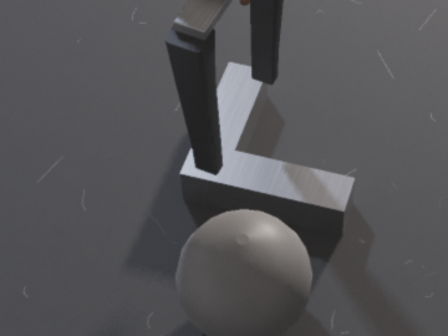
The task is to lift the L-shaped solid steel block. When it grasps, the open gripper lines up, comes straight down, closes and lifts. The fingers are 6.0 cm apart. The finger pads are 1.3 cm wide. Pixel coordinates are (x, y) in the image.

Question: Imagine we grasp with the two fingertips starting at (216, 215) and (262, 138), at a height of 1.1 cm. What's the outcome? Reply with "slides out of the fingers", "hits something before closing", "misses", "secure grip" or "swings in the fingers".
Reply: secure grip
